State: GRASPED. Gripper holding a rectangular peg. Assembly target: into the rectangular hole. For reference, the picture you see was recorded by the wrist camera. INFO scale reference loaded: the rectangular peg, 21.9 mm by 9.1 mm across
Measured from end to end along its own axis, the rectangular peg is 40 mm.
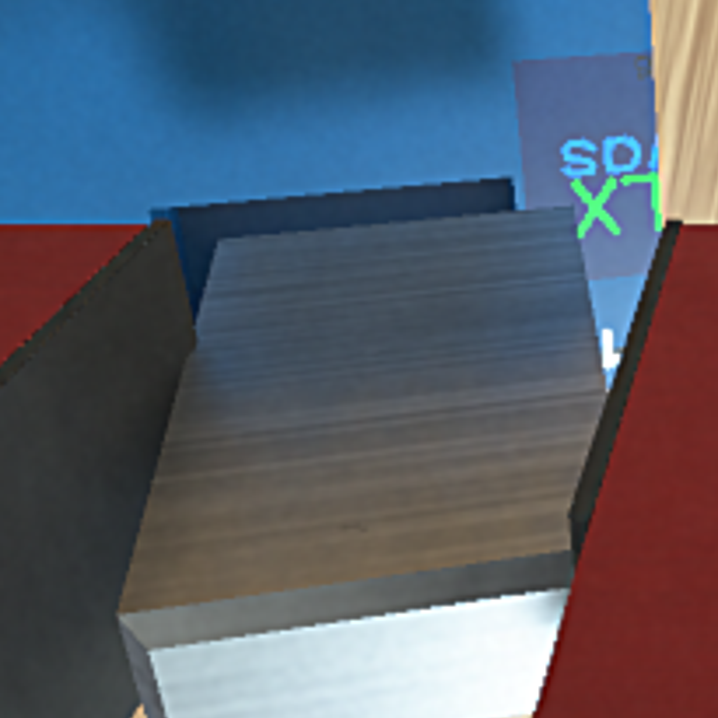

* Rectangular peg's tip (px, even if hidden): (410, 277)

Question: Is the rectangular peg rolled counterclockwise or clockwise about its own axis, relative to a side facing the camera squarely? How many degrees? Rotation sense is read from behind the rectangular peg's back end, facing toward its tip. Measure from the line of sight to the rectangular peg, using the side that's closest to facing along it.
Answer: Counterclockwise, 9 degrees
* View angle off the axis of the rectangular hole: 26 degrees

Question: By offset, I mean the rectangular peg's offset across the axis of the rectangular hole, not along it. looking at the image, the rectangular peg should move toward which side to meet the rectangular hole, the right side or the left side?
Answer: the left side

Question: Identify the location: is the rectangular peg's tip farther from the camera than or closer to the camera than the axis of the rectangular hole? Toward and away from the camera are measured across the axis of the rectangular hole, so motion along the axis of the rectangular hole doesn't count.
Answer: Closer

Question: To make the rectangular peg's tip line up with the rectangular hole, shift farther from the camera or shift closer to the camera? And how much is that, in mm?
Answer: Farther, 4.5 mm
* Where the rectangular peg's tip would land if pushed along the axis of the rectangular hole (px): (406, 210)

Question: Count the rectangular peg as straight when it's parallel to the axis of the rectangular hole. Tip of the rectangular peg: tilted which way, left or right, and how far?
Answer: 2° to the right
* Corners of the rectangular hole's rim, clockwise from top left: (148, 209), (513, 176), (527, 317), (180, 357)
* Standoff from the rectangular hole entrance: 10.9 mm
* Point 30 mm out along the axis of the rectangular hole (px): (342, 499)
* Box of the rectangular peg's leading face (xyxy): [244, 216, 564, 338]
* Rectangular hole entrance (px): (347, 266)
